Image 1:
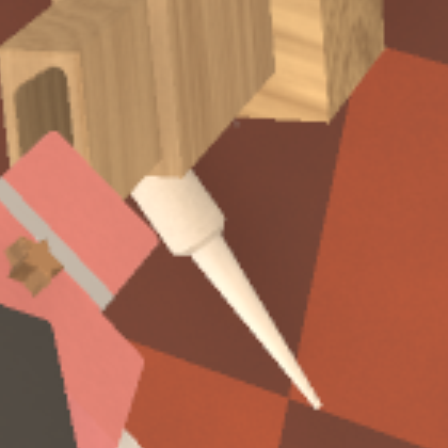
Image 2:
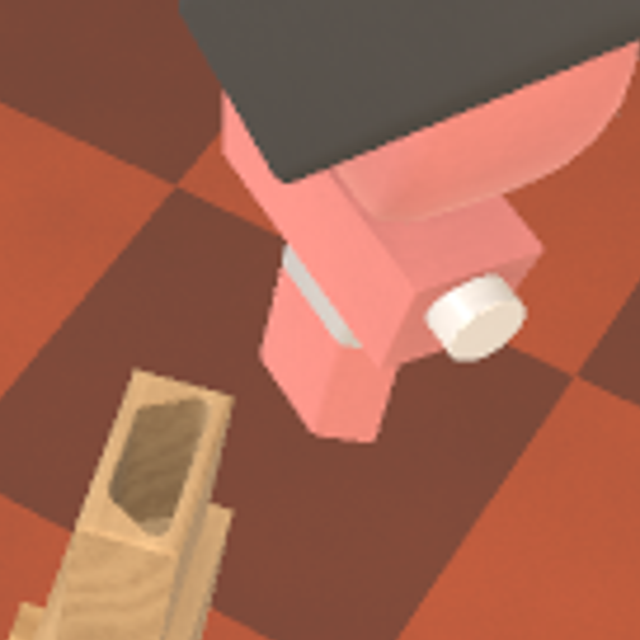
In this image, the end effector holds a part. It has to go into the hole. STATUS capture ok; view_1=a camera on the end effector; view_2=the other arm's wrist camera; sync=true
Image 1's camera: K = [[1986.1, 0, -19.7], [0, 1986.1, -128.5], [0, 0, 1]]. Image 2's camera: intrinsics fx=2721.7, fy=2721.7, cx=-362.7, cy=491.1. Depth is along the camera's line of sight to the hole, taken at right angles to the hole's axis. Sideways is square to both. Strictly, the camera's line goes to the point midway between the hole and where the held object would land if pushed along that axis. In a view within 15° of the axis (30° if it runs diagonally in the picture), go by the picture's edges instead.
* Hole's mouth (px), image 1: [45, 140]
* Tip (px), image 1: [93, 196]
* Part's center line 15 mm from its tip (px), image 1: [22, 271]
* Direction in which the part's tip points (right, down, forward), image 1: [0.43, -0.26, 0.87]
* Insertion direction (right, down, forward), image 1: [0.43, -0.25, 0.87]
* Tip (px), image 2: [308, 388]
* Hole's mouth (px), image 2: [156, 458]
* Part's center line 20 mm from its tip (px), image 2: [356, 212]
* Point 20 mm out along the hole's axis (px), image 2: [189, 298]
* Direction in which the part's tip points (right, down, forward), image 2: [0.03, 0.60, 0.80]
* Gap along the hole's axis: 12.8 mm
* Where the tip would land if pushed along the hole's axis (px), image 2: [282, 487]
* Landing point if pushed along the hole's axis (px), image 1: [146, 141]
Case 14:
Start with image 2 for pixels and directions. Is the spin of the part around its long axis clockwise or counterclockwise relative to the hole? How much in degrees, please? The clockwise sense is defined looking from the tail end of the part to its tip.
Counterclockwise, 43°
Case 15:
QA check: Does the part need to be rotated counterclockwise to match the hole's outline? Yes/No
No
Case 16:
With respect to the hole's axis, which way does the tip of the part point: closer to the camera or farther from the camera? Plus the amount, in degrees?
0°
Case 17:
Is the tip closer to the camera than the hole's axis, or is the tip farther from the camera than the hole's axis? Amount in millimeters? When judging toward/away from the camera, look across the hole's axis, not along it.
Closer, 0.1 mm
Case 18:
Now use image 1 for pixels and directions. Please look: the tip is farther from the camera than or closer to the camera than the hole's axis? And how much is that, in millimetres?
Closer, 7.9 mm
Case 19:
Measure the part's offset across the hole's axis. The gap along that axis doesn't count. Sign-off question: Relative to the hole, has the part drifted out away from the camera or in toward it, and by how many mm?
In toward the camera, 7.9 mm
